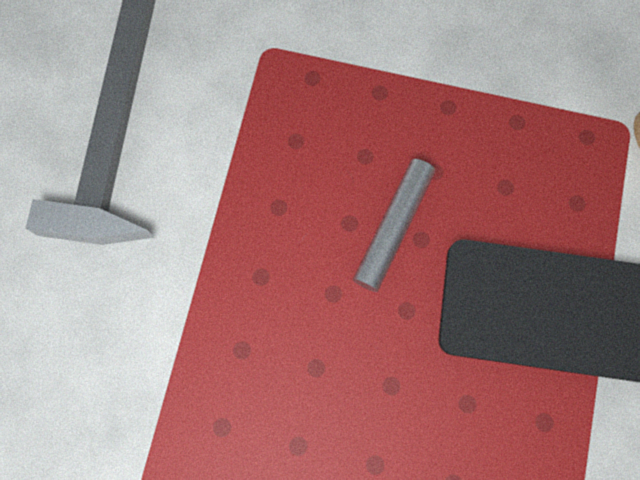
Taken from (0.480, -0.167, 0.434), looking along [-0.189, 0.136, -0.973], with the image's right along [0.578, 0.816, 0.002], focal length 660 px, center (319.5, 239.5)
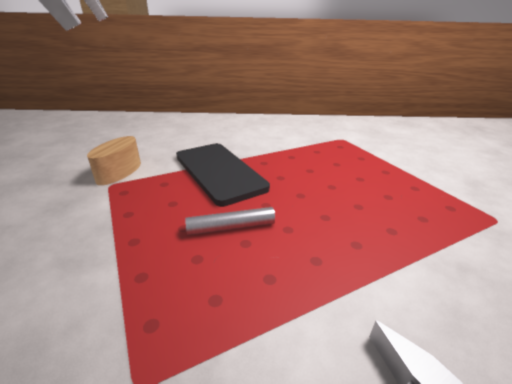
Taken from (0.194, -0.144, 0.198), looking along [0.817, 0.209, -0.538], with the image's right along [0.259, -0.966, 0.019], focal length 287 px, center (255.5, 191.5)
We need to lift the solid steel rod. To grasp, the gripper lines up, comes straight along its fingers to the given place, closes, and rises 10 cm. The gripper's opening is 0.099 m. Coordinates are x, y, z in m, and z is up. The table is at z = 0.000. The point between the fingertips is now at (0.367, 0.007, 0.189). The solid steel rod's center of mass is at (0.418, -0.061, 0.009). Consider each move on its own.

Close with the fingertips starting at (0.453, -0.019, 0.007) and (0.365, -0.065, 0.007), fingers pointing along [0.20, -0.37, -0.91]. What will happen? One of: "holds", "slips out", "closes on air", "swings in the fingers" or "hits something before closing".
holds

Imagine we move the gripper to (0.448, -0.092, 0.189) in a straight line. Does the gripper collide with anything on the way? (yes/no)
no
